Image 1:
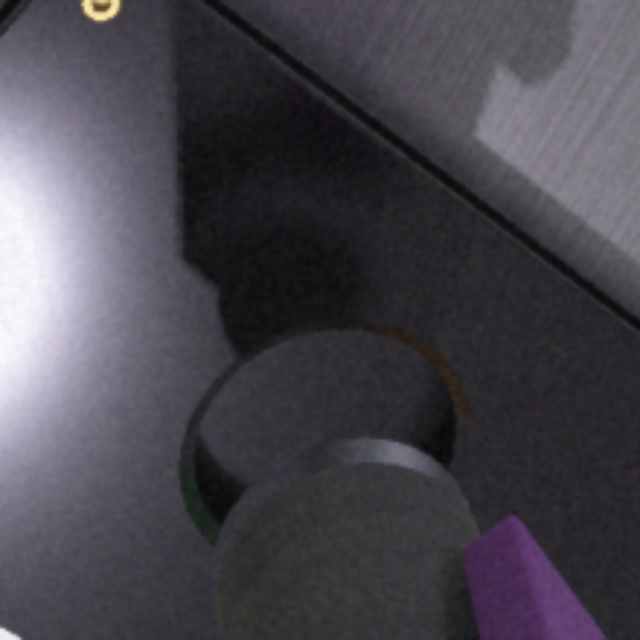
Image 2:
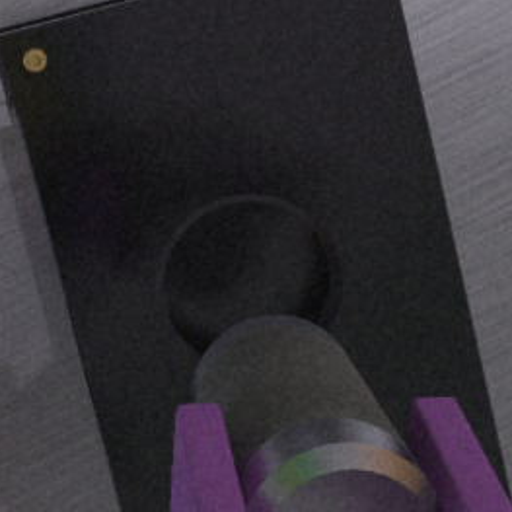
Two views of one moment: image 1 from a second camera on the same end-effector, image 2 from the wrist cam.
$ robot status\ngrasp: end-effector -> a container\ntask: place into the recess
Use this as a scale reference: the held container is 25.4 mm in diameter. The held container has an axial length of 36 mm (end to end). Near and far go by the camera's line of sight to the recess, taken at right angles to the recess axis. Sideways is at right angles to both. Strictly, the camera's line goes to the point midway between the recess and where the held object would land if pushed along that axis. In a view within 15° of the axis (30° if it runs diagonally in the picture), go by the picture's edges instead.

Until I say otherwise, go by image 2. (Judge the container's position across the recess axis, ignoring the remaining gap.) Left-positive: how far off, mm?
4.5 mm
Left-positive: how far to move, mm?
-4.5 mm
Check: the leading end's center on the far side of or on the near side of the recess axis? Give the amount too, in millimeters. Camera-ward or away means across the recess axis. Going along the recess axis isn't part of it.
5.4 mm to the far side
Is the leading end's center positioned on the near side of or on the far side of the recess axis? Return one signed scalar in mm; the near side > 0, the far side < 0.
-5.4
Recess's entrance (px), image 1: (329, 453)
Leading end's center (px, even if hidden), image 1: (340, 539)
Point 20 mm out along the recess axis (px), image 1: (366, 593)
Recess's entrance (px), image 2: (248, 287)
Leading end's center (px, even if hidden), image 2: (270, 387)
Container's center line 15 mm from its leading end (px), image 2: (298, 446)
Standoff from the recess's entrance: 19.9 mm
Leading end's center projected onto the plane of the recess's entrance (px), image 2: (239, 325)
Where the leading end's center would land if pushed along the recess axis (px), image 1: (306, 405)
